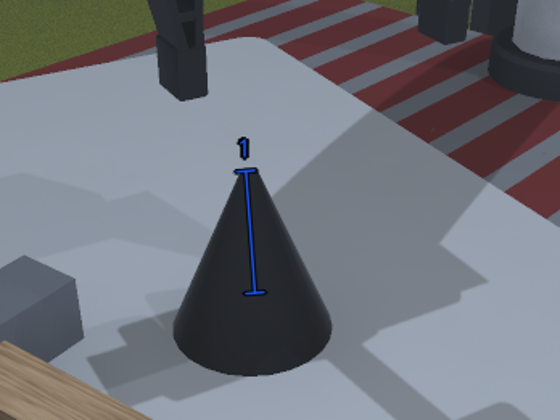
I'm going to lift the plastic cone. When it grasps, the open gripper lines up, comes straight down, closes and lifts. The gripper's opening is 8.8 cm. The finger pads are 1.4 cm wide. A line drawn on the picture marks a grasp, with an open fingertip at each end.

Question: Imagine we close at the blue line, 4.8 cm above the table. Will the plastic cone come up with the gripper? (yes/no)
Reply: yes
